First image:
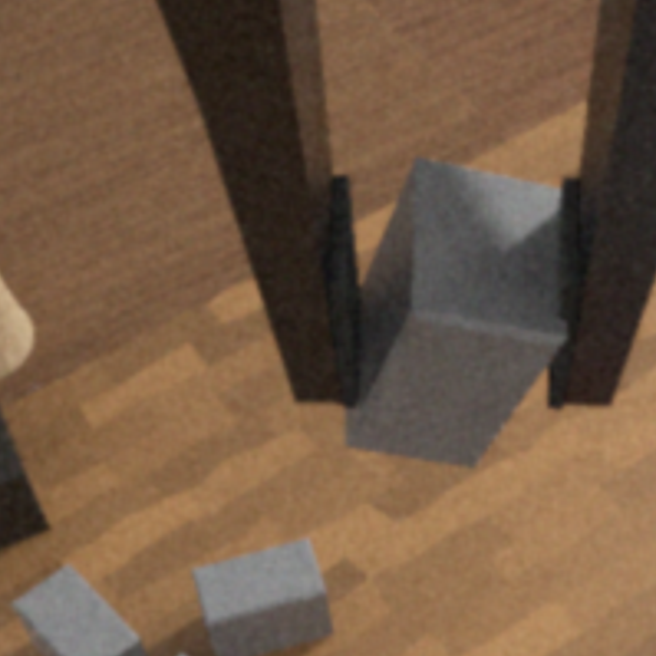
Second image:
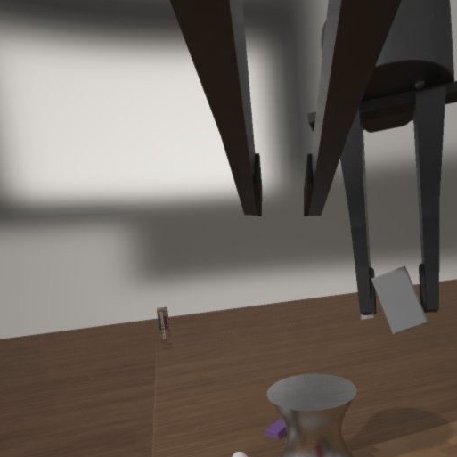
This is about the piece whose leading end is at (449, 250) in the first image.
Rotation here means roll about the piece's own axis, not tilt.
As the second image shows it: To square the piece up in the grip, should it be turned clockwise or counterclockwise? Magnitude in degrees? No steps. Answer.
Clockwise, 18°
